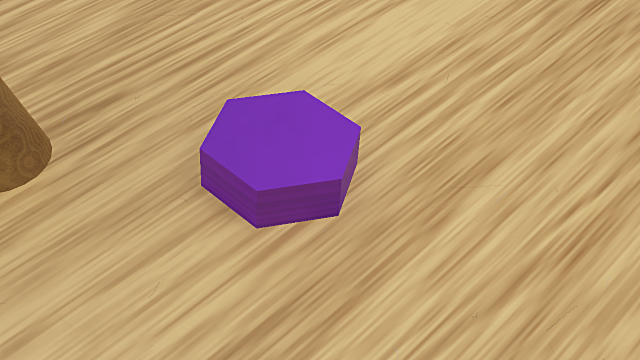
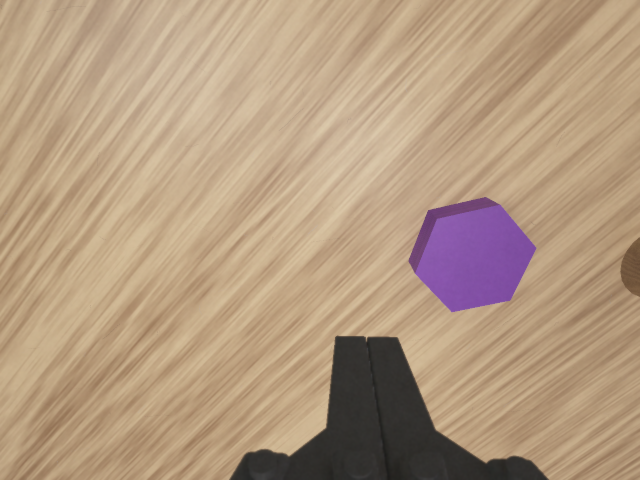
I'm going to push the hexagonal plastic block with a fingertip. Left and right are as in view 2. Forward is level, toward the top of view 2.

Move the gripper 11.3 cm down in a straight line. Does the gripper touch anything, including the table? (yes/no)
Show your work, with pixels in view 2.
Path of the gripper's tip: [365, 364] to [348, 237]
Height above the table: 14.5 cm to 3.2 cm
Nothing is in the way.
Answer: no
